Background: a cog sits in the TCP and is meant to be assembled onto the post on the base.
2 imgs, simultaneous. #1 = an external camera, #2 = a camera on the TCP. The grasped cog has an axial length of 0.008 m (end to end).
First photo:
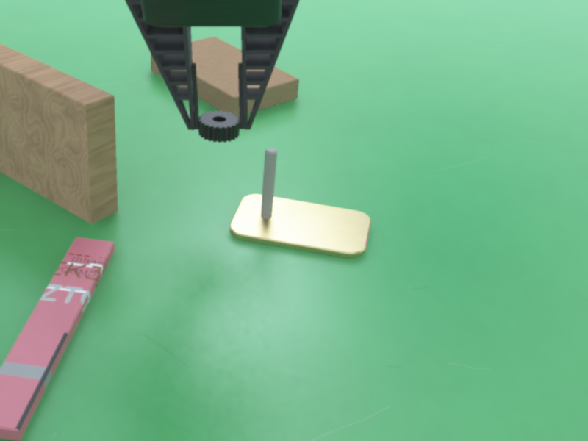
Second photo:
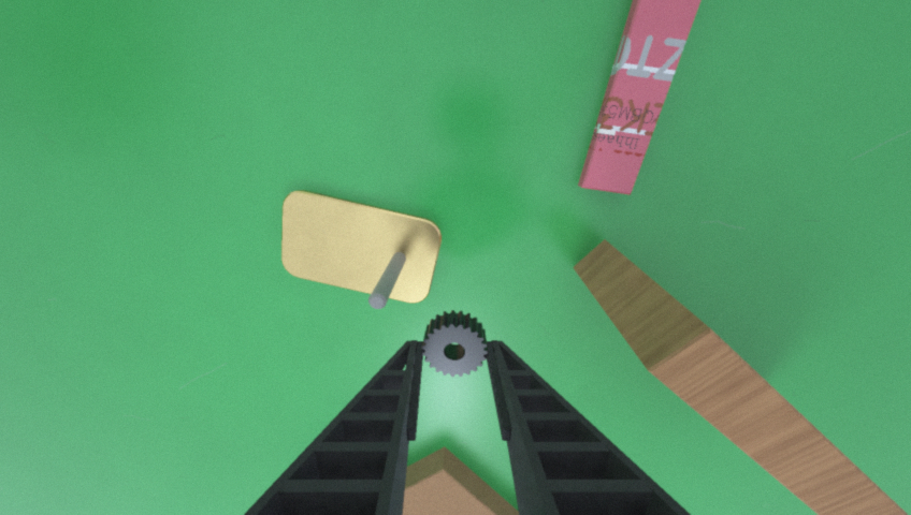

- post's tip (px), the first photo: (271, 150)
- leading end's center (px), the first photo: (218, 133)
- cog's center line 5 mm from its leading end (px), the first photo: (219, 124)
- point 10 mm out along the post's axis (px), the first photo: (272, 131)
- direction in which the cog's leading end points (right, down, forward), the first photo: [-0.08, 0.85, 0.53]
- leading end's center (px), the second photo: (455, 335)
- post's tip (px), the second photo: (376, 302)
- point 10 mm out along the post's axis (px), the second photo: (367, 319)
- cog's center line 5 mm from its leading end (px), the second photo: (454, 345)
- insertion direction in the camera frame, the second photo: [0.07, -0.38, 0.92]
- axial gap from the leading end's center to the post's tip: 1.9 mm
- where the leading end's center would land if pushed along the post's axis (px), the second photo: (455, 332)
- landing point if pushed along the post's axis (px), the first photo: (218, 137)
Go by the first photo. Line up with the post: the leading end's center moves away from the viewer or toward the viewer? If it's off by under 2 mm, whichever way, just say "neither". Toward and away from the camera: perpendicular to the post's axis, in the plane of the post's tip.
toward
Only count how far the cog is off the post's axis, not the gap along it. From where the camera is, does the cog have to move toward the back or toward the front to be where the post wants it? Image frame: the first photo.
front
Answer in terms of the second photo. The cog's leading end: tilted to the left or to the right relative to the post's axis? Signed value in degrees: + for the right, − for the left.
0
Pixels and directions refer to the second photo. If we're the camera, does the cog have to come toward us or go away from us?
toward us
